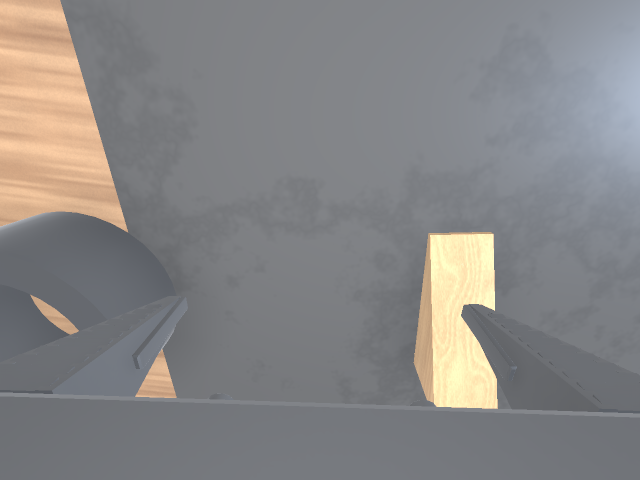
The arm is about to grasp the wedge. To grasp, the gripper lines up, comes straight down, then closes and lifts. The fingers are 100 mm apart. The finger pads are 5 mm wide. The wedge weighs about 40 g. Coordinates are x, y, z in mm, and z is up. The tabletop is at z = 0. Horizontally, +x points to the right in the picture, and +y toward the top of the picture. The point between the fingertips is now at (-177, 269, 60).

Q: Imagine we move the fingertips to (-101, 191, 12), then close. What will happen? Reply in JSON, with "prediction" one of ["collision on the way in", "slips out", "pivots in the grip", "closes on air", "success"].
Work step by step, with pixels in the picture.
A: Open fingertips: (367, 364) and (531, 369)
Their height above the table: 12 mm
Way in: clear.
The fingers overlap it by 27 mm from their tips.
Width at the pads: 32 mm
Once gripped, the pads press on it head-on.
Weight: about 40 g
Center of mass: (454, 336), 25 mm horizontally from the middle of where it's gripped
The pads can hold that.
Answer: {"prediction": "success"}
